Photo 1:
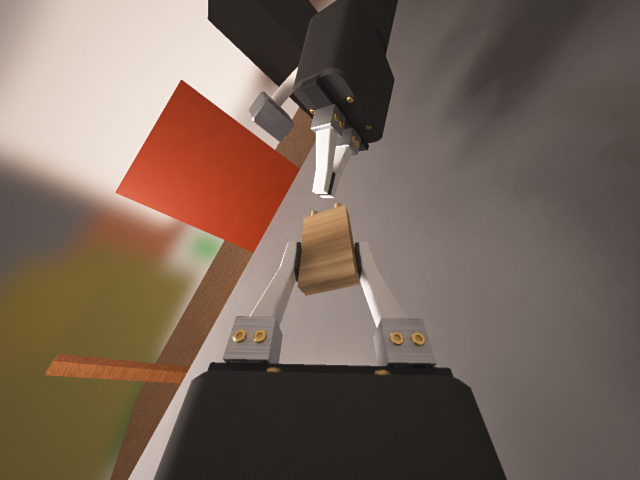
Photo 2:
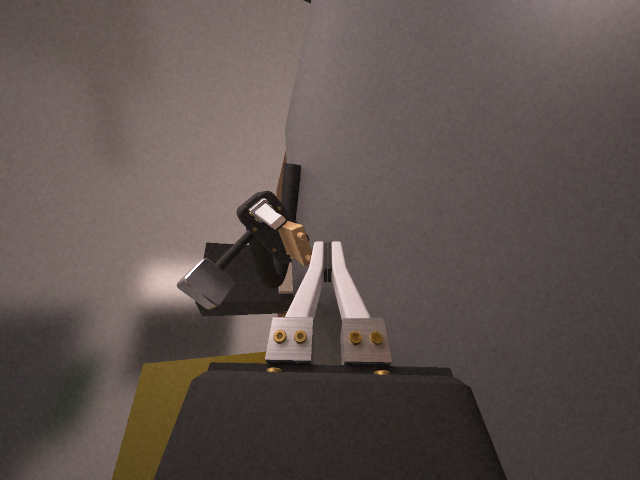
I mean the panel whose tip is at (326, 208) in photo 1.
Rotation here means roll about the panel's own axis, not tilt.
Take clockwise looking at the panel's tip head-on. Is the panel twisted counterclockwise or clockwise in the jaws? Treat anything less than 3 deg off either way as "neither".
Clockwise
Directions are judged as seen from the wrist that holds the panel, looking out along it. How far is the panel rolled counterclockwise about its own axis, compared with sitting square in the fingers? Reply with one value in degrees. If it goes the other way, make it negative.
20
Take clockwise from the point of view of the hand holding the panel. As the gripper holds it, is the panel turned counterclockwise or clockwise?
Counterclockwise
